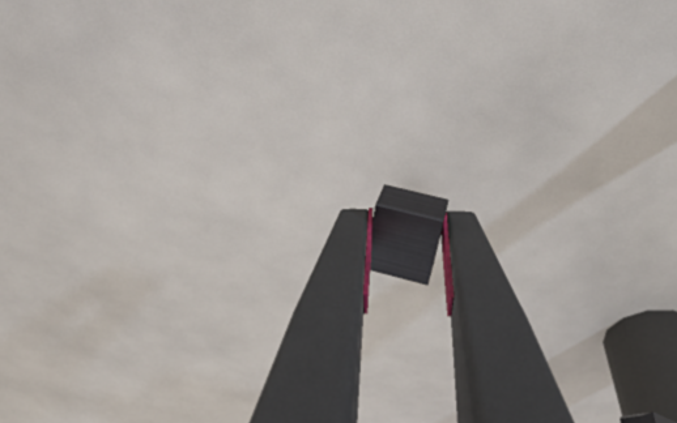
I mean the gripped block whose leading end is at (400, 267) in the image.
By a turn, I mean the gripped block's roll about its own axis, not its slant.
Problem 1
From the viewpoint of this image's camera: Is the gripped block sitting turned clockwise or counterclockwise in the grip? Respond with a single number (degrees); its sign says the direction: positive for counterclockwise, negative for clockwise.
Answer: -13
